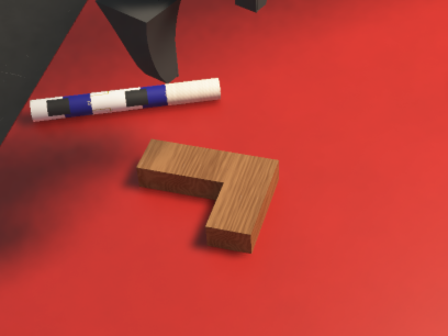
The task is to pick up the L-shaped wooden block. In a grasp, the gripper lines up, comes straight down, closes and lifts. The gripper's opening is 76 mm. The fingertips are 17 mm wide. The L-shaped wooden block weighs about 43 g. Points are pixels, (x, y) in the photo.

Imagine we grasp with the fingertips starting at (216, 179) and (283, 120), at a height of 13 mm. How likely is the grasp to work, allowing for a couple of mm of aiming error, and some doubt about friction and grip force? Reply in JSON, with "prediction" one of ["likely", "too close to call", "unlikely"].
{"prediction": "unlikely"}
